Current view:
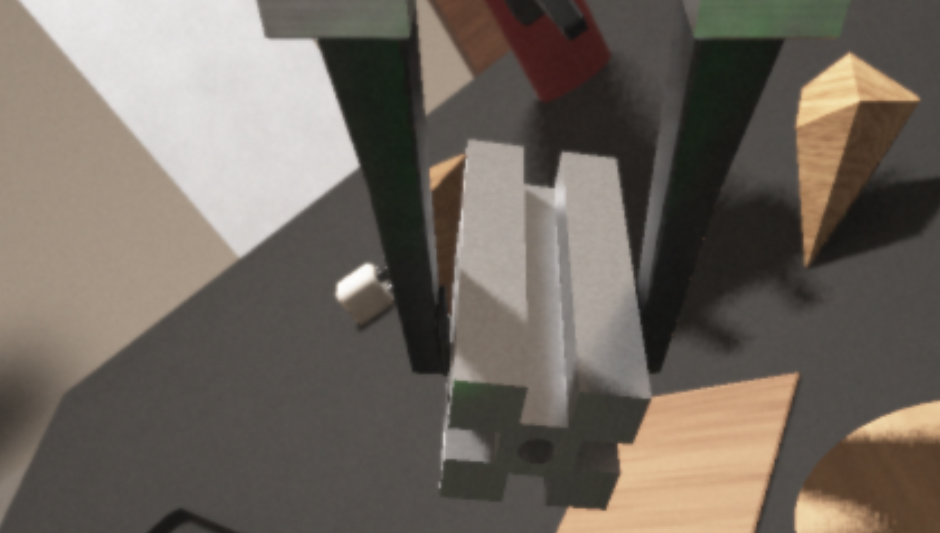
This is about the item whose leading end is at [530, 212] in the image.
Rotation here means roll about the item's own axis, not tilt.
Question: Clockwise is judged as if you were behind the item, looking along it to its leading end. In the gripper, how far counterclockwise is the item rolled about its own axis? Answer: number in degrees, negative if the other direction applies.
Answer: -8

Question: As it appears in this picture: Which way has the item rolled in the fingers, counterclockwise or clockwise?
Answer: clockwise
